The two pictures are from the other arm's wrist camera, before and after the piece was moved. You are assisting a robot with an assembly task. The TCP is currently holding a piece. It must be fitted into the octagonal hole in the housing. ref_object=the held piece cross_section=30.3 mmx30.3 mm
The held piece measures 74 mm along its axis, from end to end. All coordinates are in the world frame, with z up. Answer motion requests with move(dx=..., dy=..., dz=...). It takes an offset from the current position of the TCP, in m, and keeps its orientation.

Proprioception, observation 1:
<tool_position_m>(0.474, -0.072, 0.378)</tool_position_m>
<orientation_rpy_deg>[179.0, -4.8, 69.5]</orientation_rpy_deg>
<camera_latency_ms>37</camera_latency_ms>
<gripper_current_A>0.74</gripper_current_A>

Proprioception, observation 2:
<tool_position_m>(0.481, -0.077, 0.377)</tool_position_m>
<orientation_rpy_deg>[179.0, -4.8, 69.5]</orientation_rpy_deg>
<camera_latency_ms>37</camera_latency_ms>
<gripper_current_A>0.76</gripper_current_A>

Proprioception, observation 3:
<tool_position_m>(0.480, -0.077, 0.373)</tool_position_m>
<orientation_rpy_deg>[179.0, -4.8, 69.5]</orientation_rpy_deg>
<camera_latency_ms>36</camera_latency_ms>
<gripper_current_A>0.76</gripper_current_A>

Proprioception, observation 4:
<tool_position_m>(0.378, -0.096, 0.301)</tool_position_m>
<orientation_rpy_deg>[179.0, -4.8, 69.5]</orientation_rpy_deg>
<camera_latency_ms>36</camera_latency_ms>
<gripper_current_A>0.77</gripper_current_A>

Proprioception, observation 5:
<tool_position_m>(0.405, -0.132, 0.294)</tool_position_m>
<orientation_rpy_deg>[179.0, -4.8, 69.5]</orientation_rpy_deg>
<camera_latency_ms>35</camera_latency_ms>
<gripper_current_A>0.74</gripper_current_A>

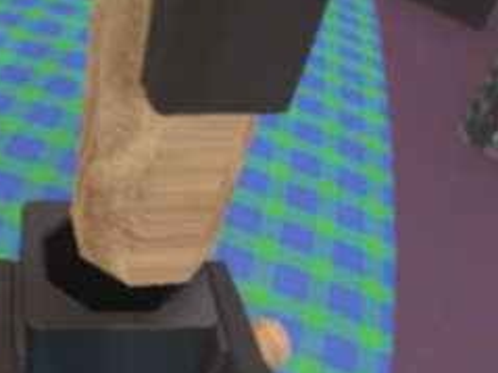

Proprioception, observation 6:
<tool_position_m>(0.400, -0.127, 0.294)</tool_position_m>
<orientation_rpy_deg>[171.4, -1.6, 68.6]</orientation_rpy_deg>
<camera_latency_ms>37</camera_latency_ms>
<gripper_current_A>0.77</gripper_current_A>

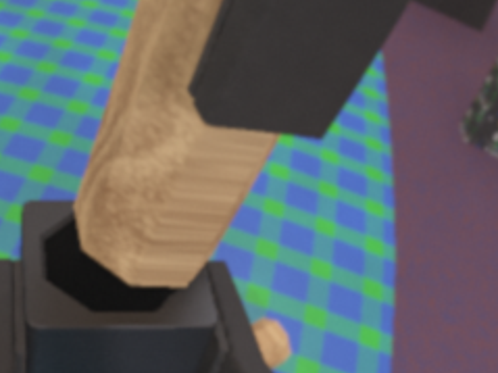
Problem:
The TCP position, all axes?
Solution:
(0.400, -0.127, 0.294)
